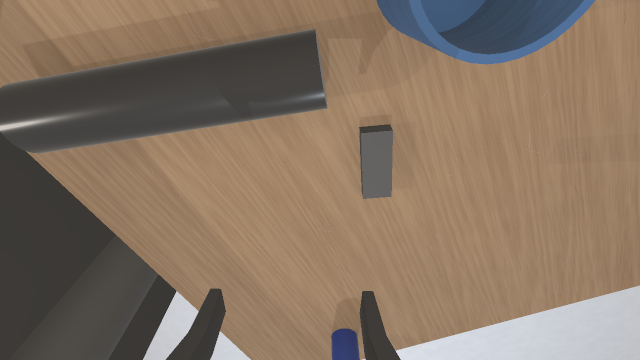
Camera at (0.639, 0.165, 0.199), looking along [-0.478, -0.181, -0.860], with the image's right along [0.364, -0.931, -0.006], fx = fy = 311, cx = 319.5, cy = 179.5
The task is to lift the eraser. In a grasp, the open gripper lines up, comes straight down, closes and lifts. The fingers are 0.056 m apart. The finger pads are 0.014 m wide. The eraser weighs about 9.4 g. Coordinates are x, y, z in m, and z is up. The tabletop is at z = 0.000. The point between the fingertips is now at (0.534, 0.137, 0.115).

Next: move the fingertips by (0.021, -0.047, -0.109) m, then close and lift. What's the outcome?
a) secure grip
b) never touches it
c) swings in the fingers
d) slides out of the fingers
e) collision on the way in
a

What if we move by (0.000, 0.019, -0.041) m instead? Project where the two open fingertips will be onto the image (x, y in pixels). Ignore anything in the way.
(209, 223) and (319, 225)

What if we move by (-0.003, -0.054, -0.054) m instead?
(336, 249) and (430, 250)

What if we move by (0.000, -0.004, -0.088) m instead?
(266, 188) and (351, 189)

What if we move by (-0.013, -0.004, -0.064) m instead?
(254, 227) and (346, 228)

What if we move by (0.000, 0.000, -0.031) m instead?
(240, 247) and (354, 249)

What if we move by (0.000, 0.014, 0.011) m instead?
(178, 316) and (329, 318)

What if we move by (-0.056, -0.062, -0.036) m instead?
(317, 330) and (406, 332)
